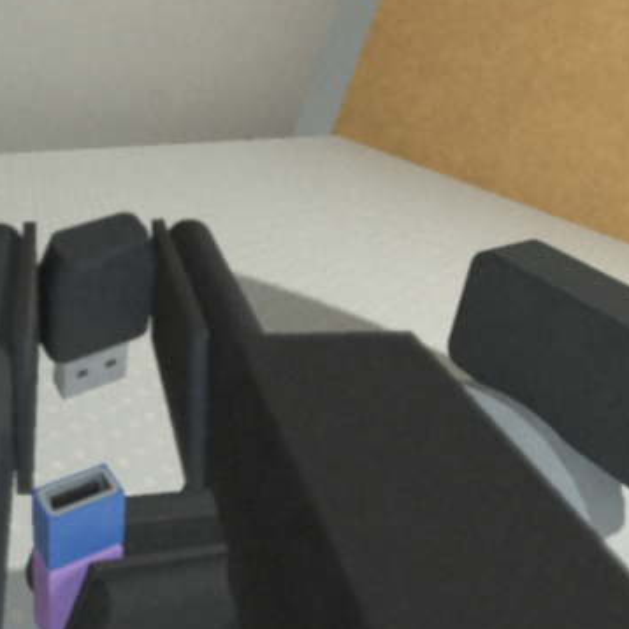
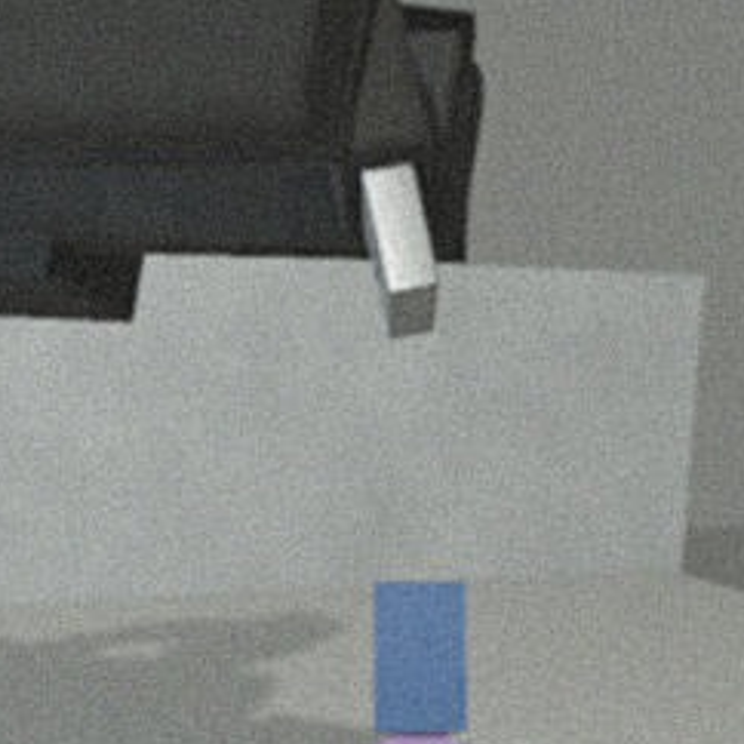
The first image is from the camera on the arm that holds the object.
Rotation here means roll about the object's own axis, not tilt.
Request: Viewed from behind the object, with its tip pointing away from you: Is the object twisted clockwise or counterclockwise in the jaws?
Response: counterclockwise
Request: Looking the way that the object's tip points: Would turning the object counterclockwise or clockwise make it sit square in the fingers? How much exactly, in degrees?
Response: clockwise, 24°
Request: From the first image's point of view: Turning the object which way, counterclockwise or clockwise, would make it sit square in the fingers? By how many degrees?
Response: clockwise, 24°
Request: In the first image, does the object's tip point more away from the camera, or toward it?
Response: away
